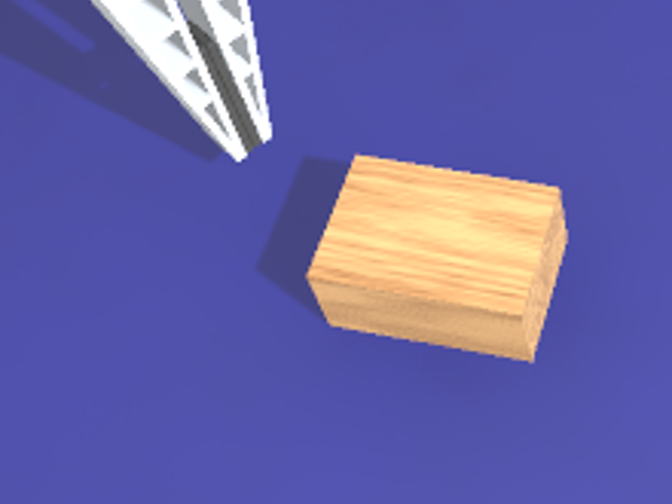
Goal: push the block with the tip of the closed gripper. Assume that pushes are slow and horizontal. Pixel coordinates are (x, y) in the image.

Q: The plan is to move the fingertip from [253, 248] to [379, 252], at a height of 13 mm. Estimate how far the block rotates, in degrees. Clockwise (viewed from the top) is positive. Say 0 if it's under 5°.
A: 0
